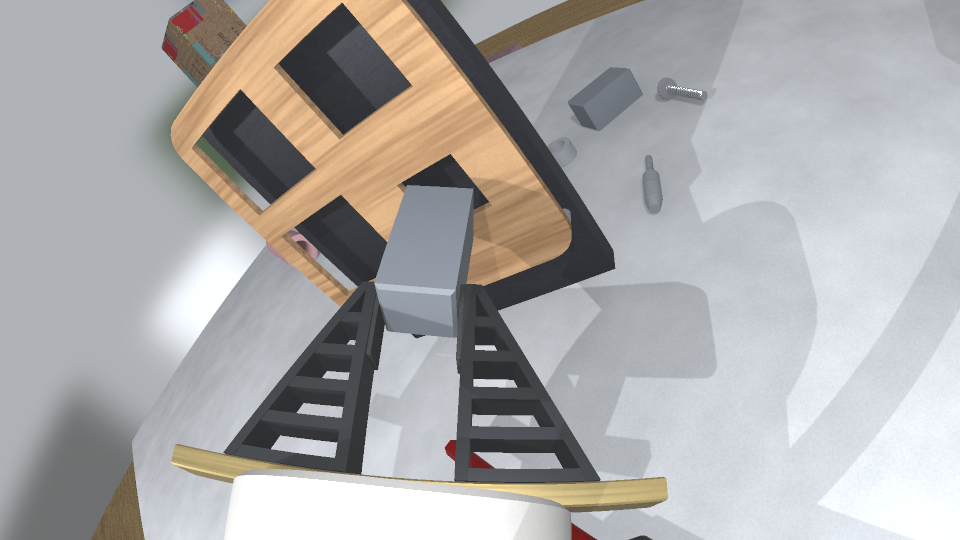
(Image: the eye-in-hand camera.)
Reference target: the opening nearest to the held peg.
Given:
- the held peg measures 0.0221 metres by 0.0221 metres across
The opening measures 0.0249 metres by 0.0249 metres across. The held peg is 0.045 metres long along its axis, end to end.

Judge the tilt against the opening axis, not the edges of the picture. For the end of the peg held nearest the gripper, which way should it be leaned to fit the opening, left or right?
left
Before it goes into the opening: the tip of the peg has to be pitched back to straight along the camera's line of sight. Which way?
Away from the lens
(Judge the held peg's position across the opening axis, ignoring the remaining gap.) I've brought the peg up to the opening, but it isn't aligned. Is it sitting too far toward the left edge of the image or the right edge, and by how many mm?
The right edge, 1.0 mm
